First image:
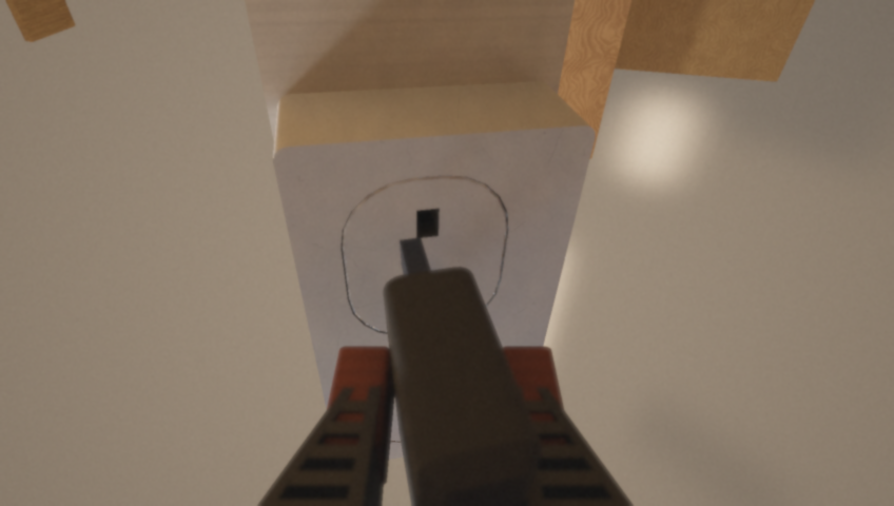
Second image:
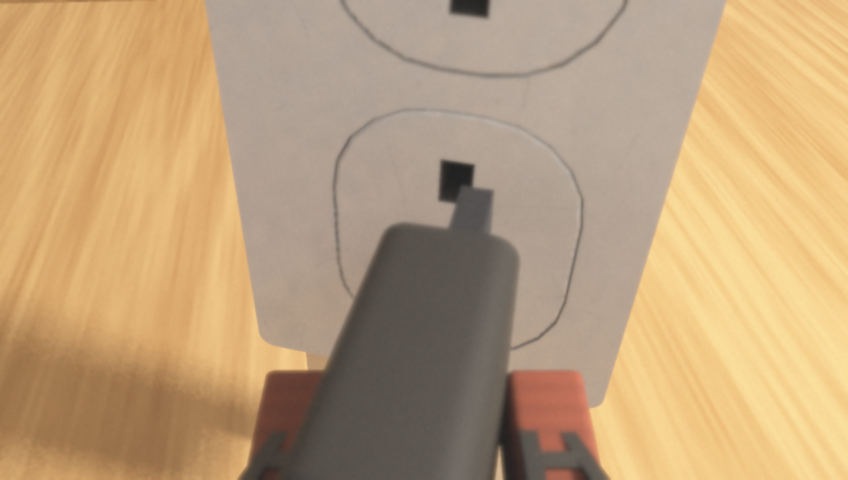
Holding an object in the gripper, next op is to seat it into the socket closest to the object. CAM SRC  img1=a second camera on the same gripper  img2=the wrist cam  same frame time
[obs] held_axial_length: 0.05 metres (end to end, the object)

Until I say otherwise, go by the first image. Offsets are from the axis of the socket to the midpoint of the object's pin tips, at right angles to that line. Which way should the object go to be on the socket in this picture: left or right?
right

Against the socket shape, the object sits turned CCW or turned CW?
CCW

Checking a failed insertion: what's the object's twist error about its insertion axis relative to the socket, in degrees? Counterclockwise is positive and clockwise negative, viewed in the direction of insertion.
2°

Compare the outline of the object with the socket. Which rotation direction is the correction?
Clockwise
